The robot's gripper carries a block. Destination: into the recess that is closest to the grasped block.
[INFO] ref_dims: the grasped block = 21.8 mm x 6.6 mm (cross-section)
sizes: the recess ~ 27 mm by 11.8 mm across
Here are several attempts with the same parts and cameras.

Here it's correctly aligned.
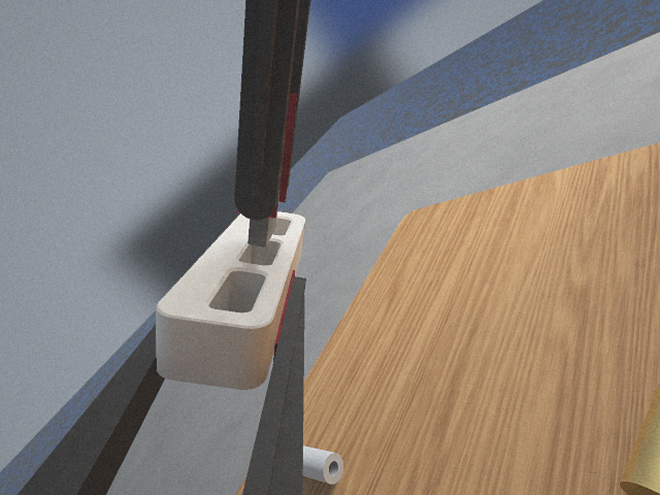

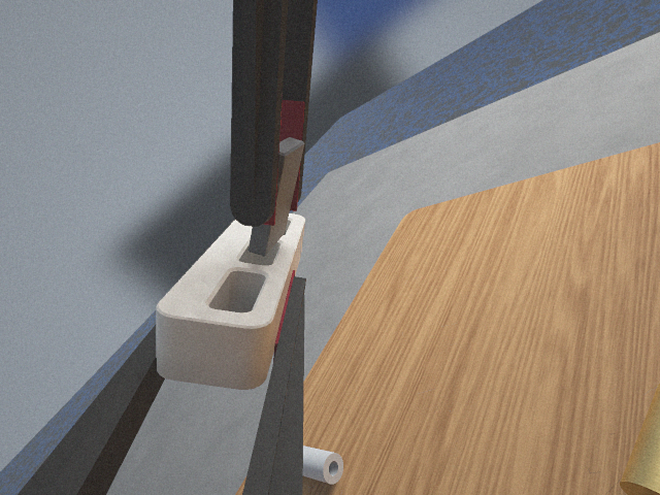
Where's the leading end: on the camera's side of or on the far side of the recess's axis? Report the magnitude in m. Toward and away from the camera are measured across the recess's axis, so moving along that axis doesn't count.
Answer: 0.0006 m to the camera's side

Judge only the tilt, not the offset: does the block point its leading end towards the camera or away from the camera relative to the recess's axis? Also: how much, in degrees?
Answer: 8.6° away

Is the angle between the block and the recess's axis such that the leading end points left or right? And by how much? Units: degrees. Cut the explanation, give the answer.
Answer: 5.0° left
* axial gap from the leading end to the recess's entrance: 0.0032 m

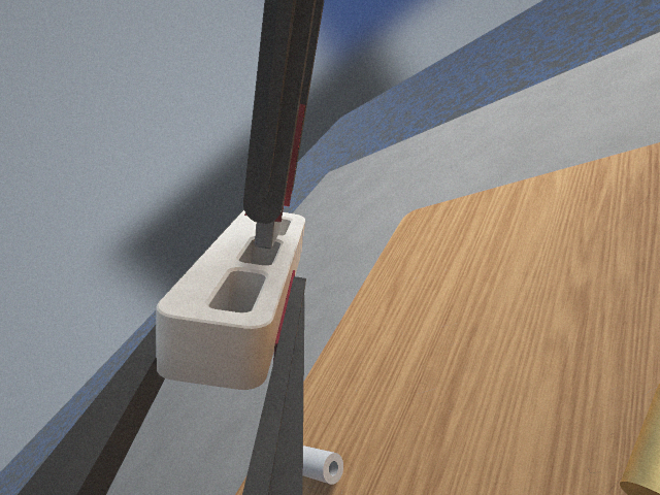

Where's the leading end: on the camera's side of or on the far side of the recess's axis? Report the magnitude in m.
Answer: 0.0067 m to the far side

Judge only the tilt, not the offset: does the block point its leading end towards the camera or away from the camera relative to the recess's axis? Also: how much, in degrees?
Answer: 0.0°

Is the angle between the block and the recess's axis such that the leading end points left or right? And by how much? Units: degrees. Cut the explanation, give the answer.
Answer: 0.0°
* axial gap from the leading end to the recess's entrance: 0.0020 m

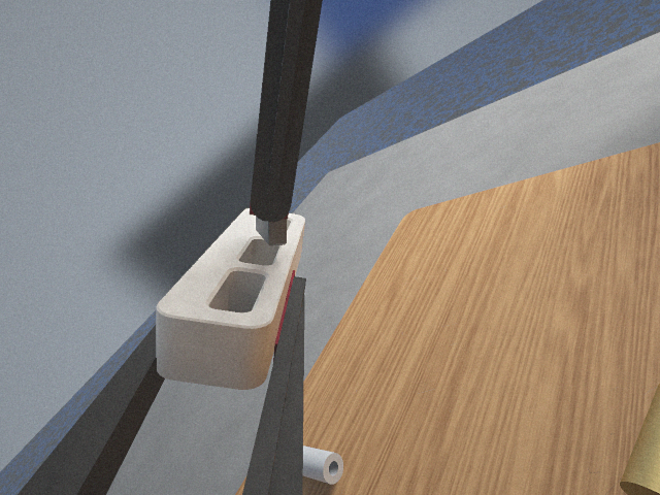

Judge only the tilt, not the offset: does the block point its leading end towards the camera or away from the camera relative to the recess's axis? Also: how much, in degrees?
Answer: 5.0° towards

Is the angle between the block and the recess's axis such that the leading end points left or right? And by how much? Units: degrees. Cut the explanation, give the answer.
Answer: 5.1° right
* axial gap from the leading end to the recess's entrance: 0.0049 m

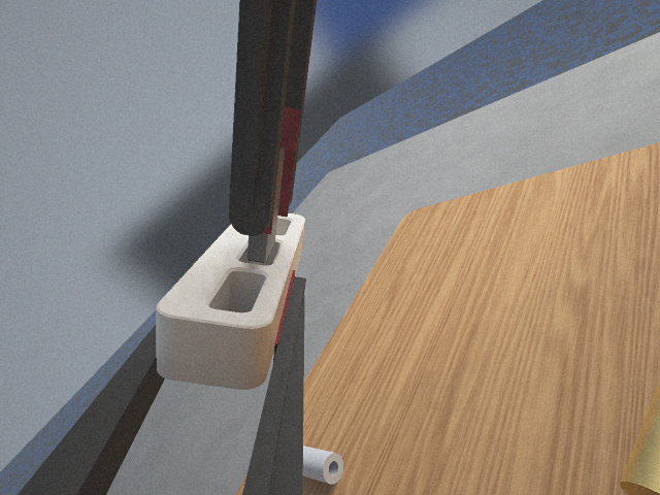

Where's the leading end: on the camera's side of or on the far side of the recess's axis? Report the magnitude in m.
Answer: 0.0025 m to the camera's side

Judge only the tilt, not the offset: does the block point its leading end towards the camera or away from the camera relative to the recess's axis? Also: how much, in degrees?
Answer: 0.2° away

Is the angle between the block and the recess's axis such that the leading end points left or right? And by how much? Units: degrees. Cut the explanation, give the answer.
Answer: 0.0°
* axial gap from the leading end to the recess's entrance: 0.0002 m

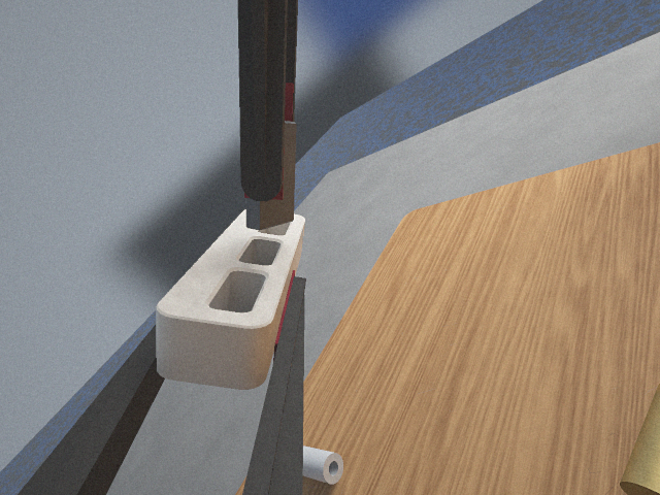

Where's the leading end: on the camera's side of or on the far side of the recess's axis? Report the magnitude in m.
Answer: 0.0029 m to the far side

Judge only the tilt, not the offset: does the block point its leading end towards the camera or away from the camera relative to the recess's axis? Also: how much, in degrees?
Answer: 5.3° towards

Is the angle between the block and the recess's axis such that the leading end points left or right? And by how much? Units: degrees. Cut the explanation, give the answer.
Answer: 4.8° right
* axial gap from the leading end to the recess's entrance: 0.0092 m

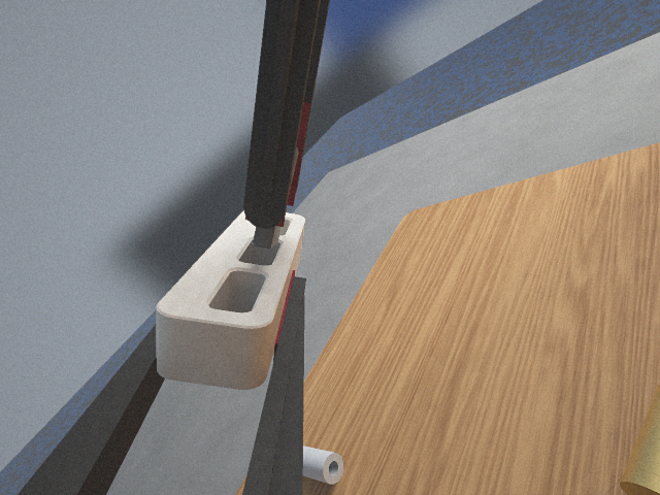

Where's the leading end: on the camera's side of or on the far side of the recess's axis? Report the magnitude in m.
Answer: 0.0031 m to the camera's side

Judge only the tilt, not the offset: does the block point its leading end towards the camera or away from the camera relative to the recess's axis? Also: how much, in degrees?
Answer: 14.4° towards

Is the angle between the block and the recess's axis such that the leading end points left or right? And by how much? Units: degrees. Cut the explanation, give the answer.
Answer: 7.3° left
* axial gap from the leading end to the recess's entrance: 0.0031 m

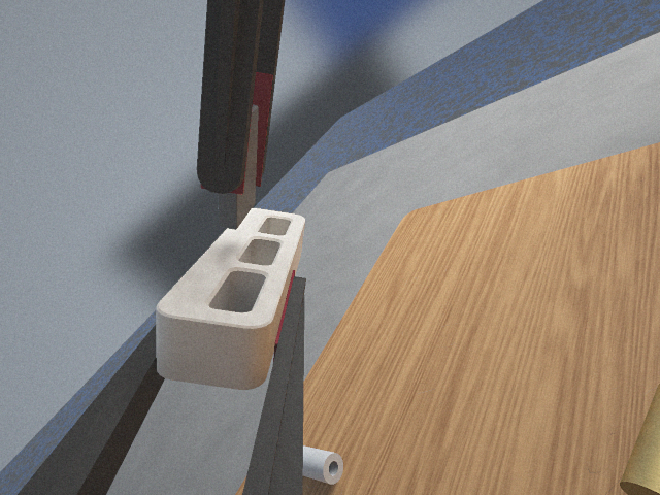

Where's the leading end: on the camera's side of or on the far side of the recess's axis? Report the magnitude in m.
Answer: 0.0017 m to the far side

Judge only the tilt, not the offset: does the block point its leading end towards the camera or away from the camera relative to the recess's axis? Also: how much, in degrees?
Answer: 11.0° away

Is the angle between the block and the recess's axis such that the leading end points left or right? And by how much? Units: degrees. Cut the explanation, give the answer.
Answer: 2.5° right
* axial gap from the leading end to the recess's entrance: 0.0119 m
